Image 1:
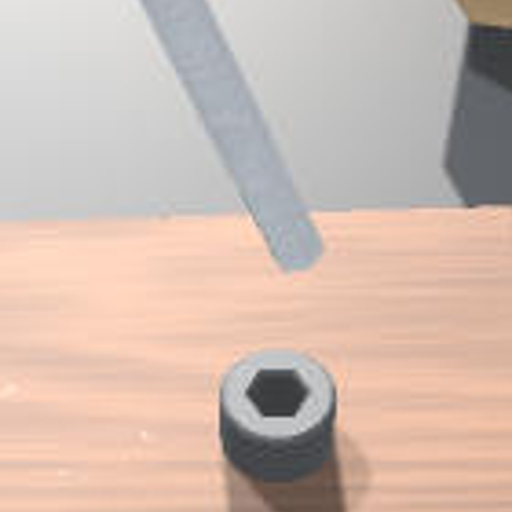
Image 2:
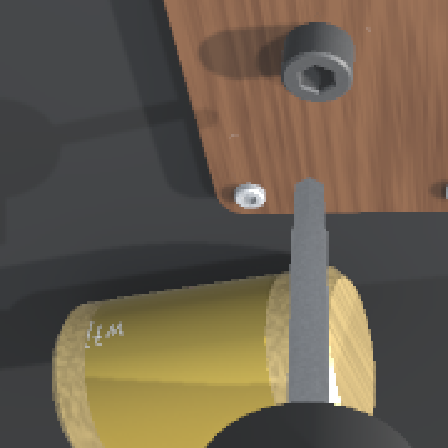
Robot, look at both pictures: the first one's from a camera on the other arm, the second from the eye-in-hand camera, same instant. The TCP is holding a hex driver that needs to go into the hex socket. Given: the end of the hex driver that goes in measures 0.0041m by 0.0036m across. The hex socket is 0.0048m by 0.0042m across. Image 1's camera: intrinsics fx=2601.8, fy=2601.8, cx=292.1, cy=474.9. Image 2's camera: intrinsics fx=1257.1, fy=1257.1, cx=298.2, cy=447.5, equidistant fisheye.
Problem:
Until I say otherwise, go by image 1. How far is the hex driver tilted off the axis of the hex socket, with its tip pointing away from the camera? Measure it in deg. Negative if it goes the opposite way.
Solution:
-4
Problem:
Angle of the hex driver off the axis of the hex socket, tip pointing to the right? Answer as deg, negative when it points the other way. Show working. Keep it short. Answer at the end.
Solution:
Tip at (300, 255)
20 mm back along its center line: (205, 65)
If it were straight, that would be at (304, 70)
The difference has a component of 99.4 px to the left
At about 14.6 px/mm, that's 99.4 / 14.6 = 6.8 mm
Its back end leans asin(6.8 / 20) = 20° that way, so its tip points to the right
Final answer: 20
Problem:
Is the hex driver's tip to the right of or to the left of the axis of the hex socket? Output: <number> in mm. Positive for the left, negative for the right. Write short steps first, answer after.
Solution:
Tip at (300, 255), hex socket at (278, 393)
Gap along the axis ≈ 17.5 mm
Pushed straight in, it lands at (297, 393)
Its miss has a component of 19.4 px to the right
Scale that way ≈ 12.49 px/mm
Offset = 19.4 / 12.49 = 1.6 mm
Final answer: -1.6
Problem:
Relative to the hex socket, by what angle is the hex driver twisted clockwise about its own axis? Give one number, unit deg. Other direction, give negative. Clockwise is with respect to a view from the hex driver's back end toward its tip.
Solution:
6
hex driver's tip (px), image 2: (309, 190)
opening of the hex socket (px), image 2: (316, 79)
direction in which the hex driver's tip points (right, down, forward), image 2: [0.01, -0.67, 0.74]
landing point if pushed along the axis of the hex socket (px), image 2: (317, 87)
